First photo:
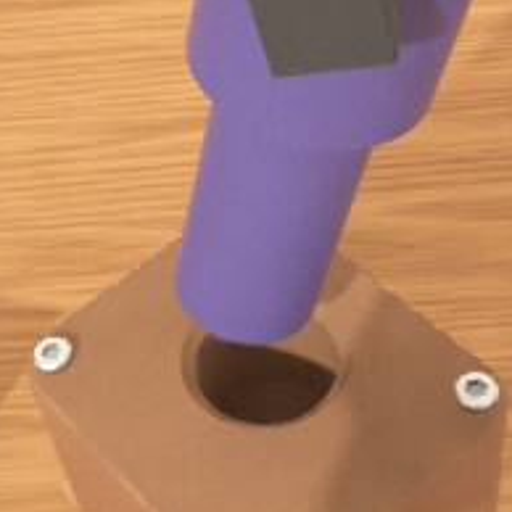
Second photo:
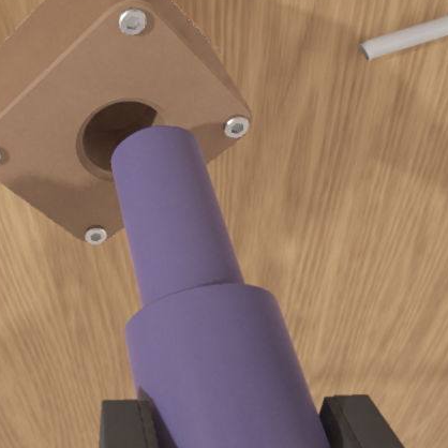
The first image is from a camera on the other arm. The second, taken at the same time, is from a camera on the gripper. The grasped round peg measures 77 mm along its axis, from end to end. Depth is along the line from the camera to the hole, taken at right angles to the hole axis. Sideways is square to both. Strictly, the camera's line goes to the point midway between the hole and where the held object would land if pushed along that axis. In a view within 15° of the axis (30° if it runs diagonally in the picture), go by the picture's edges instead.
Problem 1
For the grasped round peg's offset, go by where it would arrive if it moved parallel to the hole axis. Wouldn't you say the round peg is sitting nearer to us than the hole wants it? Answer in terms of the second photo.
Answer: Yes

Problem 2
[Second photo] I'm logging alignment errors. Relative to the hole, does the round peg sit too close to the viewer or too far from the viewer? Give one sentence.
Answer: It sits too close to the viewer.

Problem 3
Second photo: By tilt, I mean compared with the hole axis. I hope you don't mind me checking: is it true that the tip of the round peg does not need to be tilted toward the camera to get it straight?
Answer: Yes

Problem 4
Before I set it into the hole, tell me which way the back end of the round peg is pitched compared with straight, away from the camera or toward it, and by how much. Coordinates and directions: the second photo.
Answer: Away from the camera by 16°
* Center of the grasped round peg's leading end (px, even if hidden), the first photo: (242, 293)
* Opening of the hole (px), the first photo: (265, 355)
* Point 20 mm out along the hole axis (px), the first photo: (253, 274)
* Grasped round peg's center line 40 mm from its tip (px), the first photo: (299, 98)
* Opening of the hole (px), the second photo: (125, 142)
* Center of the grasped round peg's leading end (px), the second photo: (153, 149)
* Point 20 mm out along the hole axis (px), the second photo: (139, 188)
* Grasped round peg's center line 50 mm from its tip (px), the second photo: (204, 337)
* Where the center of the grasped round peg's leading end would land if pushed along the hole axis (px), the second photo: (147, 131)
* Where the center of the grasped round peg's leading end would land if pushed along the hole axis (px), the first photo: (248, 326)

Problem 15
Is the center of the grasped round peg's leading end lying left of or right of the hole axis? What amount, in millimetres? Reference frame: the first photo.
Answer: Left, 1.9 mm

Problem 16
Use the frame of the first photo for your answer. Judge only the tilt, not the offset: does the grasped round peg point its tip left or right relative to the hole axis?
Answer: Left

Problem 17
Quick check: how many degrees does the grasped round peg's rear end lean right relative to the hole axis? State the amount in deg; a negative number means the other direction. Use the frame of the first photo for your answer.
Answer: 16
